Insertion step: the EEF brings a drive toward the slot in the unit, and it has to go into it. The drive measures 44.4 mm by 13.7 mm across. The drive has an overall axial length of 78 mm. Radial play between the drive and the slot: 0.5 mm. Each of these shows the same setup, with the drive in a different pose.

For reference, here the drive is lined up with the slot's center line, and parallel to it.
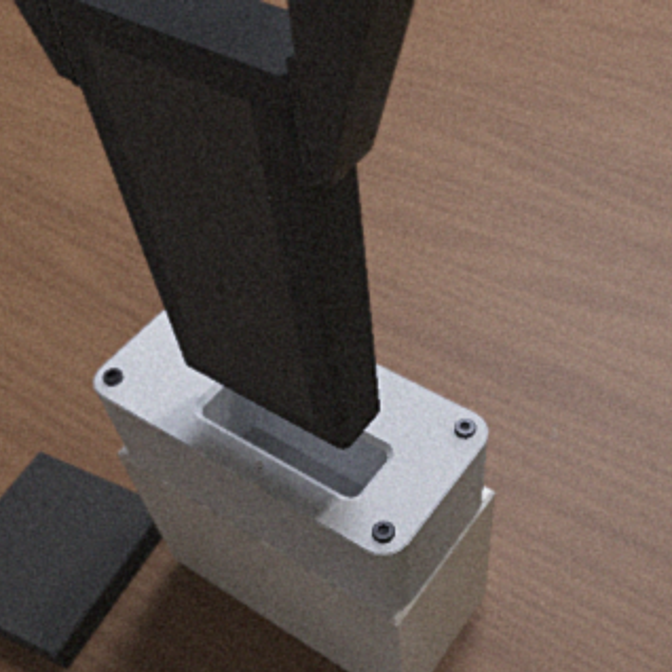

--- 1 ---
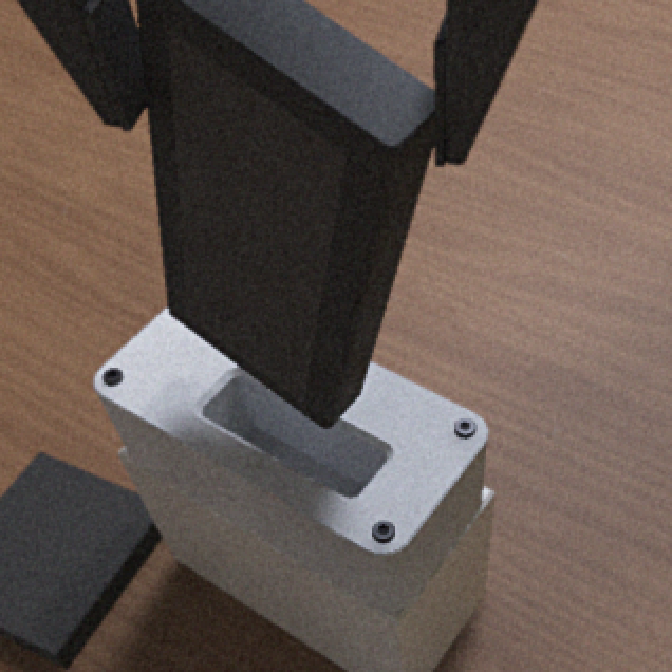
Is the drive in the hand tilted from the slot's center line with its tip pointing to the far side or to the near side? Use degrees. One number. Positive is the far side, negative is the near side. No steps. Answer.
13
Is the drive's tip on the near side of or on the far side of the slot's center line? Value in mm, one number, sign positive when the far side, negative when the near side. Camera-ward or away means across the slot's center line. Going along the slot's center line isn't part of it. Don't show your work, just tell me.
9.4
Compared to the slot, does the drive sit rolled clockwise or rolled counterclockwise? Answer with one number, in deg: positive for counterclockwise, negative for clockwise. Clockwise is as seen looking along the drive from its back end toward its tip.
-1
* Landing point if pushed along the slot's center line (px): (277, 400)
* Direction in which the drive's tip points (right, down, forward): [-0.18, 0.38, 0.91]

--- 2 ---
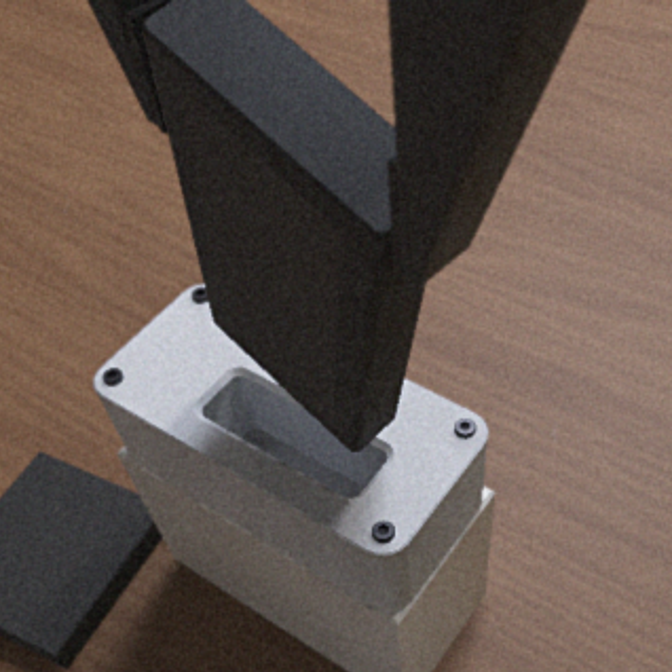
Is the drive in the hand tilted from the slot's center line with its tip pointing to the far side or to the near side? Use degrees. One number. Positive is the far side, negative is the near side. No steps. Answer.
17
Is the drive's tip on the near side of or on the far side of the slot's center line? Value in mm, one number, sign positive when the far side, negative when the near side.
4.3
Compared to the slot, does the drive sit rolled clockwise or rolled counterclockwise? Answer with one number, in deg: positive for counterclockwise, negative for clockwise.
-9
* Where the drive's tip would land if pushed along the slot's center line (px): (312, 410)
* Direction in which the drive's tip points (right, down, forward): [-0.08, 0.28, 0.96]
